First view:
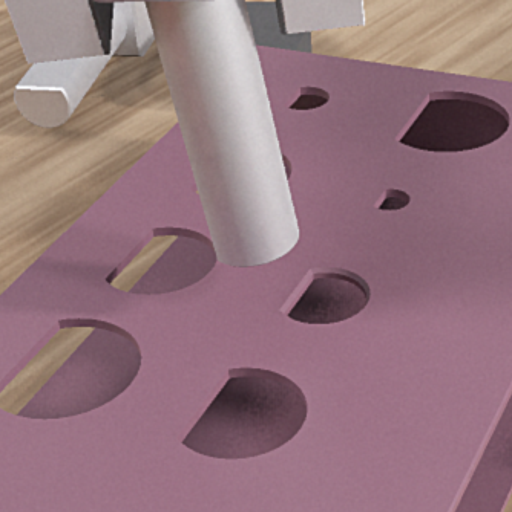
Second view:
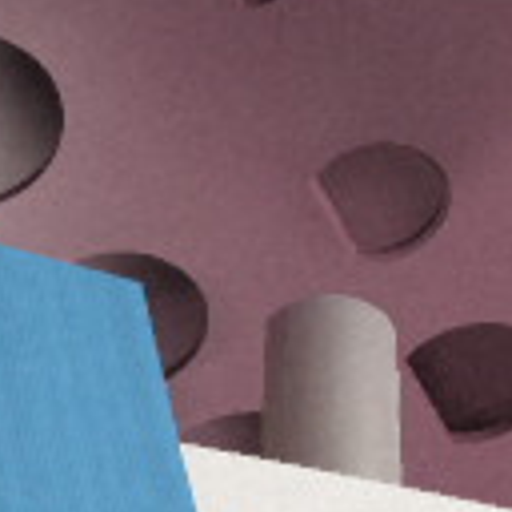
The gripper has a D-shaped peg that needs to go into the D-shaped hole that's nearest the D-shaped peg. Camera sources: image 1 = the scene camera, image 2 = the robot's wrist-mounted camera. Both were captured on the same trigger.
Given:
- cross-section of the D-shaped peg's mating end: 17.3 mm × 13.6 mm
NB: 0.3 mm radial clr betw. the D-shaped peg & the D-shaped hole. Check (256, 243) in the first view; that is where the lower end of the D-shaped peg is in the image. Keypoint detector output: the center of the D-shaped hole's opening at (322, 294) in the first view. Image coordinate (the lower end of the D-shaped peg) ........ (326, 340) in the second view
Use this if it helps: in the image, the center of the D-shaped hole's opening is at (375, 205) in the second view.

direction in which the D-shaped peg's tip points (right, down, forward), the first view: [0.19, 0.77, 0.61]
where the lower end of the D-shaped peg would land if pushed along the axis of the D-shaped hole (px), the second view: (316, 268)
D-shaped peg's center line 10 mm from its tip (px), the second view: (326, 402)
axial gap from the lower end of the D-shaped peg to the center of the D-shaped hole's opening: 14 mm
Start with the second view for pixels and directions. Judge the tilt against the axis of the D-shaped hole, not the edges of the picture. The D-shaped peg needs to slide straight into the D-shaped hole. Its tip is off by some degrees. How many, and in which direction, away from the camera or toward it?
4 degrees, toward the camera.
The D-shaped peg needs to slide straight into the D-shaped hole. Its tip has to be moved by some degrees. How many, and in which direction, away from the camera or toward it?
4 degrees, away from the camera.
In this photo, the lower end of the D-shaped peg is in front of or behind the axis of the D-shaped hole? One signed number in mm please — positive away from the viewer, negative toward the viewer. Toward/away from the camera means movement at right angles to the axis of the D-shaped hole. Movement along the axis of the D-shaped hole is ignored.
+8
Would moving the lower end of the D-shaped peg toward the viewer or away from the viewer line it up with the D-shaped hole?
toward
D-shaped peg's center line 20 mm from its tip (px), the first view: (232, 153)
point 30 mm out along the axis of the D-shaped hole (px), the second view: (406, 368)
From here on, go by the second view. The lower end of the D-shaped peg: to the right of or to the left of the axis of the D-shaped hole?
left
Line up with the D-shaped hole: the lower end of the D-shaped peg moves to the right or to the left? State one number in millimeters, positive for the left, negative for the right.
-9
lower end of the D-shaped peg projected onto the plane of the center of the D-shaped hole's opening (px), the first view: (262, 300)
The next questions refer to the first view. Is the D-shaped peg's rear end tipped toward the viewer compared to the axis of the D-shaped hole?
no
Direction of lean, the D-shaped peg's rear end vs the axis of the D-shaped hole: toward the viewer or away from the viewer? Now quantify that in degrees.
away, 2°
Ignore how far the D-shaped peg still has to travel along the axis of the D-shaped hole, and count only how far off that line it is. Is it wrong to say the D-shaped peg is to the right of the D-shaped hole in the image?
Yes
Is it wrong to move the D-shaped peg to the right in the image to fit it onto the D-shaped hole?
No
